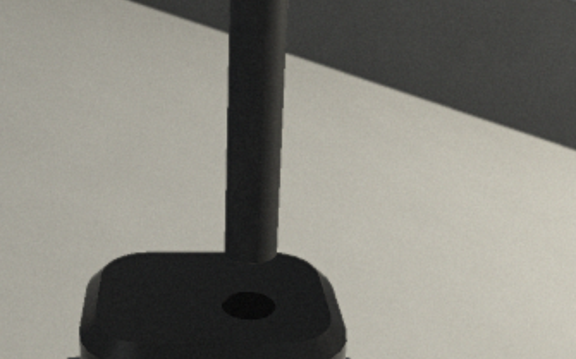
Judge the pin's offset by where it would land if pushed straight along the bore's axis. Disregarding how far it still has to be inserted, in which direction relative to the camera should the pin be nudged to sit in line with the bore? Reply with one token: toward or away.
away
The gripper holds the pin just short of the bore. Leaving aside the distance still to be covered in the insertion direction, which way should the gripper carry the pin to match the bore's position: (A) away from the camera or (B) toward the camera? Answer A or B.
A
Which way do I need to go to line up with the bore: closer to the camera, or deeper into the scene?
Deeper into the scene.
